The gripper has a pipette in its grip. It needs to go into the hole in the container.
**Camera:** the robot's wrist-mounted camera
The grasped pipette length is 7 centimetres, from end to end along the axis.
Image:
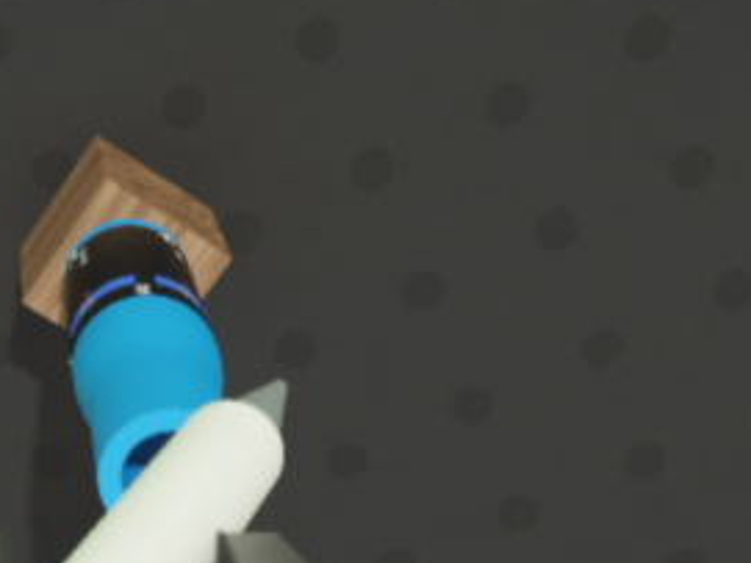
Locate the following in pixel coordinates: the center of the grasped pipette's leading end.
[279, 387]

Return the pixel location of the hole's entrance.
[170, 476]

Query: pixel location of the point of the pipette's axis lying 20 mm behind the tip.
[233, 448]

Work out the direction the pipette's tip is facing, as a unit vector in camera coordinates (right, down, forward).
[0.38, -0.34, 0.86]

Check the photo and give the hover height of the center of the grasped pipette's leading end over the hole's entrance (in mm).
31.3

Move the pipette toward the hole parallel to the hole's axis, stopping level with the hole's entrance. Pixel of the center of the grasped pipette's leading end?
[241, 297]

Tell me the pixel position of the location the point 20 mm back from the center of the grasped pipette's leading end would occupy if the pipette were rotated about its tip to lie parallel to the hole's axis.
[310, 461]

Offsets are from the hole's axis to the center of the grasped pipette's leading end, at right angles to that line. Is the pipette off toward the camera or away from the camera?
toward the camera

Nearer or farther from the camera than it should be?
nearer

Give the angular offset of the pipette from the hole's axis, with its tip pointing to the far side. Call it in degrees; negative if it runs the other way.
9

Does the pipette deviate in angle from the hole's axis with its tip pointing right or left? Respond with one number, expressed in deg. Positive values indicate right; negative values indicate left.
19
